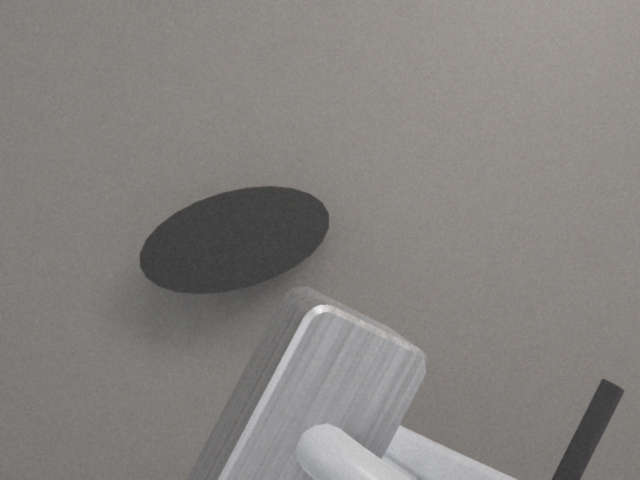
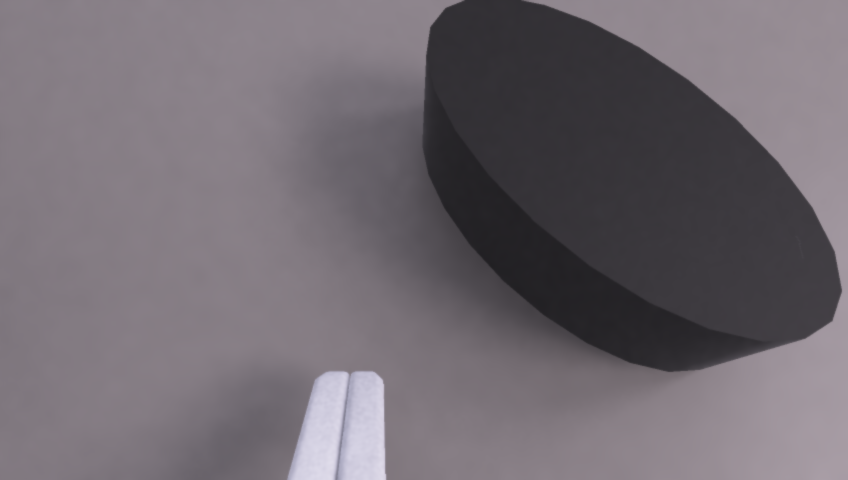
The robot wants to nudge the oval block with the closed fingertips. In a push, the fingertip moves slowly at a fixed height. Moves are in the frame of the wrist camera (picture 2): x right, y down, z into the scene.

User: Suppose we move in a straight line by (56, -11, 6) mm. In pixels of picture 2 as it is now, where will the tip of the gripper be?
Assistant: (672, 314)

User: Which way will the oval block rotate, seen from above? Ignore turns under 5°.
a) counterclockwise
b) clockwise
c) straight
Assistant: a

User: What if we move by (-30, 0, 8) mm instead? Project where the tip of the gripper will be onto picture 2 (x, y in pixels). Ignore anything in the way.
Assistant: (191, 372)
